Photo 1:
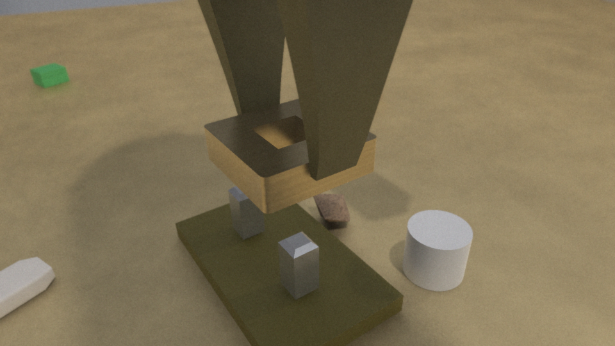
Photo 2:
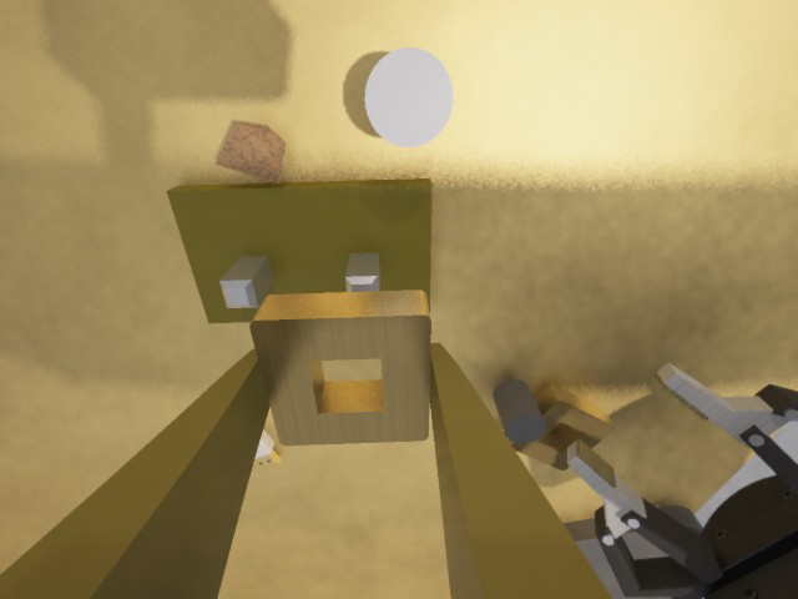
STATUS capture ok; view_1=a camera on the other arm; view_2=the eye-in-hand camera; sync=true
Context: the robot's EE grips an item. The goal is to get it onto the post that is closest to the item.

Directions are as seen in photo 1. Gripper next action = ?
It's lined up and straight, so guide it straight on.
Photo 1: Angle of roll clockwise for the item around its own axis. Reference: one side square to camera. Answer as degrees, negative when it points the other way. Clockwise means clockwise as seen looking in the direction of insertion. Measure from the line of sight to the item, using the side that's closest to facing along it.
-31
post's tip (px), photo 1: (298, 240)
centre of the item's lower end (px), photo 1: (289, 164)
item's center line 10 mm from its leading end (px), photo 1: (287, 136)
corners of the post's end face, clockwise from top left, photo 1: (285, 238), (300, 232), (311, 241), (295, 249)
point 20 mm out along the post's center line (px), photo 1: (296, 195)
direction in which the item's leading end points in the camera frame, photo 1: [0.02, 0.85, 0.53]
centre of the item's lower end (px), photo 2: (352, 356)
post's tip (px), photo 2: (362, 293)
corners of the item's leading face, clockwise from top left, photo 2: (263, 294), (426, 289), (425, 408), (290, 412)
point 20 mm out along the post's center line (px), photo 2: (357, 325)
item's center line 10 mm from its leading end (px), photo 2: (348, 381)
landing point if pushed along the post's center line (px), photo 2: (360, 298)
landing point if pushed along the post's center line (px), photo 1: (292, 241)
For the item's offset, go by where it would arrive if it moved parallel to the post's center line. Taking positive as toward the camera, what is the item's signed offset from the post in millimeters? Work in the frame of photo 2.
-2.0 mm
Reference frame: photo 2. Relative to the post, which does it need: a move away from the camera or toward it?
toward
